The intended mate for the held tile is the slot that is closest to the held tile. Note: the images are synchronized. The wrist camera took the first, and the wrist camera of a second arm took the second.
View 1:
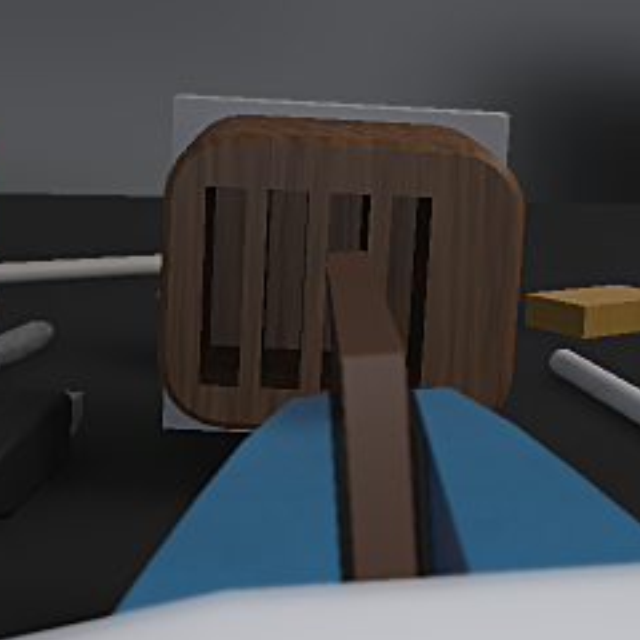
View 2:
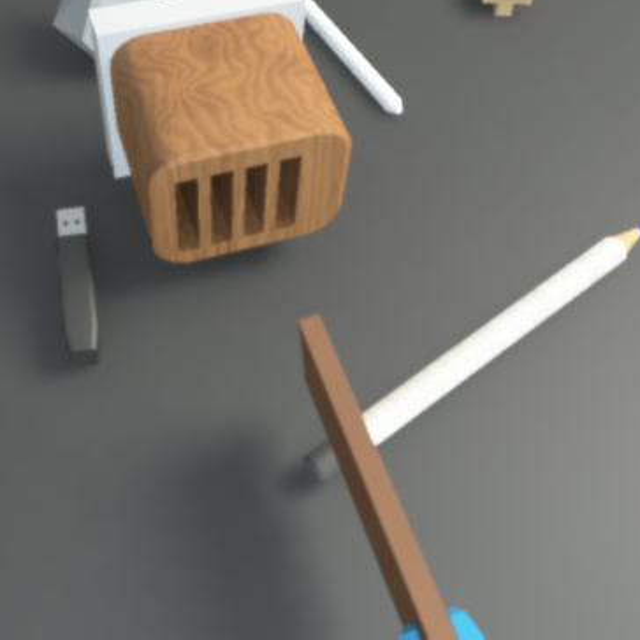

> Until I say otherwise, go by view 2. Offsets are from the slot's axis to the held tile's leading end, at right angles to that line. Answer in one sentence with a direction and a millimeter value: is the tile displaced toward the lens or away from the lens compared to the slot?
It is displaced 2 mm away from the lens.

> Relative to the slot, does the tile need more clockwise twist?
Yes.

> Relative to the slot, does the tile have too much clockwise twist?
No.

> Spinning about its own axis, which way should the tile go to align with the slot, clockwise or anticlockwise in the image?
It should go clockwise.

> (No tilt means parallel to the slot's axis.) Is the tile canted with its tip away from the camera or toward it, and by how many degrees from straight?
Tip away from the camera, 2.3°

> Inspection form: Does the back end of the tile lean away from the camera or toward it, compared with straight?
The back end leans 2.3° toward the camera.
